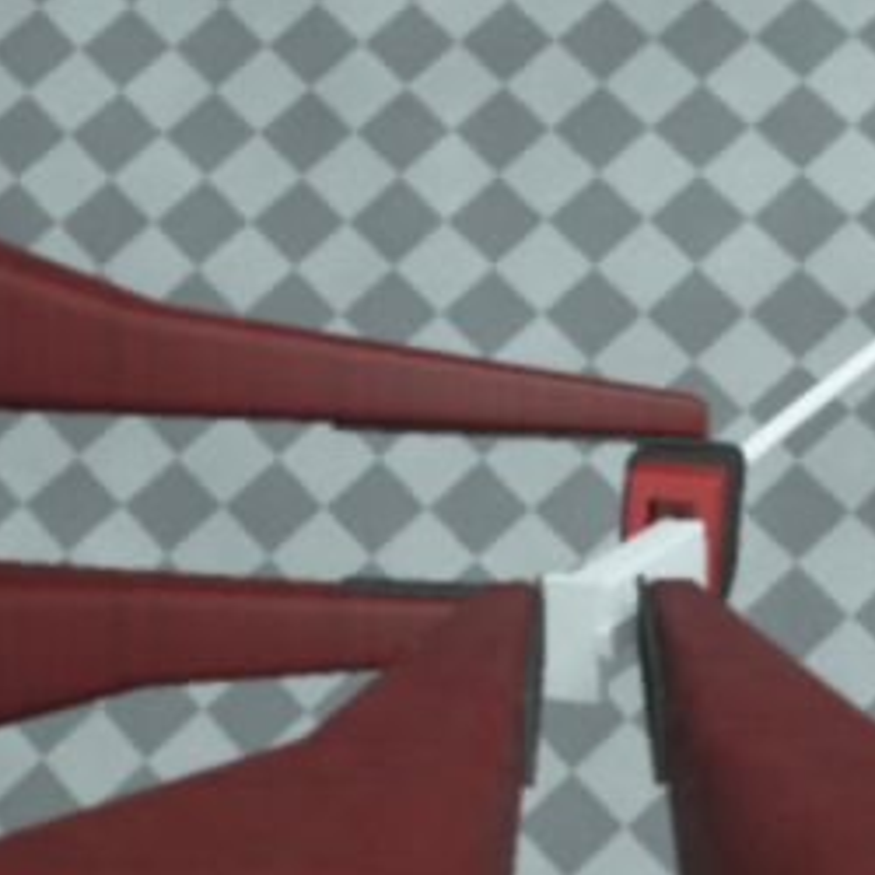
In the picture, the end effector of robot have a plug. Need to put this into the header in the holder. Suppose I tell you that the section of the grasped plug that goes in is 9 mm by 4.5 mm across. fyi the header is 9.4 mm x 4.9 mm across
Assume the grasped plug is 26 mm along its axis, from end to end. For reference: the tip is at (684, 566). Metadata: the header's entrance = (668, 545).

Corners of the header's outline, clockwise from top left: (648, 497), (696, 501), (688, 592), (640, 588)
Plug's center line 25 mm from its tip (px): (574, 638)
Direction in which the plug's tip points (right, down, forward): [0.42, -0.26, 0.87]
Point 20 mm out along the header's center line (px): (648, 578)

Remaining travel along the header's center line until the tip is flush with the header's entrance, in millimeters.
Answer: Can't tell exactly from nearly end-on: probably 6 to 26 mm. A look from the side would help.
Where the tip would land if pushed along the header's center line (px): (692, 550)

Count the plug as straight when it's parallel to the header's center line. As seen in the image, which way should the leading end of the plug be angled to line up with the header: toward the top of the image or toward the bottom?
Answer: bottom

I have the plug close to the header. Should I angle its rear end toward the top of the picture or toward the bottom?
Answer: Top

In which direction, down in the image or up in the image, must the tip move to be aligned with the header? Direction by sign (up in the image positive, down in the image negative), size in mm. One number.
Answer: 0.5

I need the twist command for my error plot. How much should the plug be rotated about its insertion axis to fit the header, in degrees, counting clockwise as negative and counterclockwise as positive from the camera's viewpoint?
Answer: -5°

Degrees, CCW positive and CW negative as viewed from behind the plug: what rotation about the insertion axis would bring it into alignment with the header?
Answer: -5°
